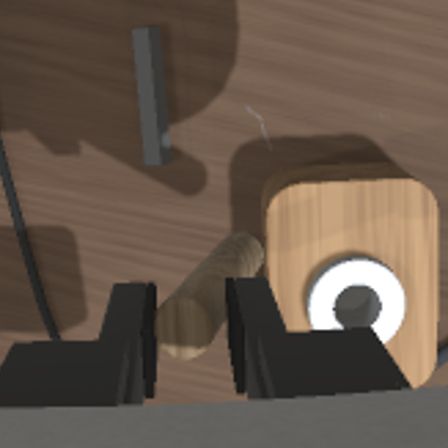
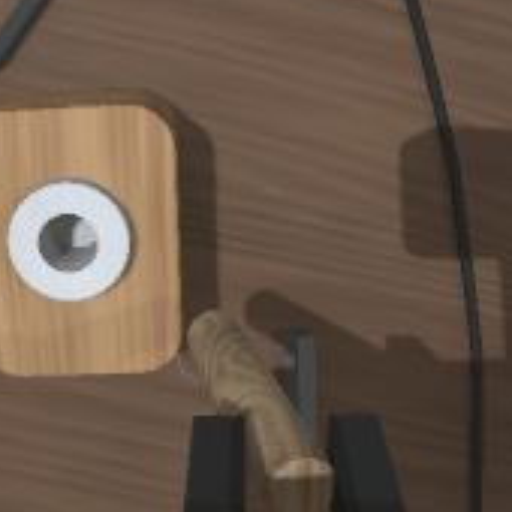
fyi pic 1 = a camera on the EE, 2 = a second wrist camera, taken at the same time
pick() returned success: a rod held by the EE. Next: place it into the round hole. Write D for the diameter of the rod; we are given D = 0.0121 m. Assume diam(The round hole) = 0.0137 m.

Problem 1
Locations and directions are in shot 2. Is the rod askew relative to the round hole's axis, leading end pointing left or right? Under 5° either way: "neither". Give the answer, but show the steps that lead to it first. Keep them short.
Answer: Leading end at [213, 333]
50 mm back along its center line: [276, 446]
If it were straight, that would be at [224, 445]
The difference has a component of 52.2 px right
At about 5.8 px/mm, that's 52.2 / 5.8 = 9.0 mm
Its rear end leans asin(9.0 / 50) = 10° that way, so its leading end points left
So: Left

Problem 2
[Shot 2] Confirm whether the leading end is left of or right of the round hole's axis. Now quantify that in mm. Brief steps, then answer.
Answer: Leading end at [213, 333], round hole at [68, 243]
Gap along the axis ≈ 8.7 mm
Pushed straight in, it lands at [212, 319]
Its miss has a component of 153.0 px right
Scale that way ≈ 4.45 px/mm
Offset = 153.0 / 4.45 = 34.4 mm
So: Right, 34.4 mm

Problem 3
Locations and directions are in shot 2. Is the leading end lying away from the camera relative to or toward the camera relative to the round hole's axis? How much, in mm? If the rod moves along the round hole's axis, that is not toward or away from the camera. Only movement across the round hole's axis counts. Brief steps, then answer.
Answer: Shot 2: leading end at [213, 333], round hole at [68, 243]
Shot 1: leading end at [241, 253], round hole at [357, 307]
Let g be the gap along the axis, d the offset away from shot 2's camera, and s the offset to the right in shot 2
s ≈ 34.4 mm
In shot 2 it looks 6.5 mm out along the axis: 0.31 g + 0.92 d - 0.26 s = 6.5
In shot 1 it looks -25.7 mm out along the axis: 0.33 g - 0.79 d - 0.51 s = -25.7
Solving: g = 8.6 mm, d = 13.9 mm
So: Away, 13.9 mm
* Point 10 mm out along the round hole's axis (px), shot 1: [362, 318]
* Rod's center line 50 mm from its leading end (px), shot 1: [199, 307]
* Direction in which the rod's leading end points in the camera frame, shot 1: [0.20, -0.12, 0.97]
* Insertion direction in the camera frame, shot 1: [0.02, -0.14, 0.99]
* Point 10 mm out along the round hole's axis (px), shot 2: [62, 257]
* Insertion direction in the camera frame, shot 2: [-0.06, -0.35, 0.94]
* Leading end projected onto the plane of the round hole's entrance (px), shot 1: [240, 246]
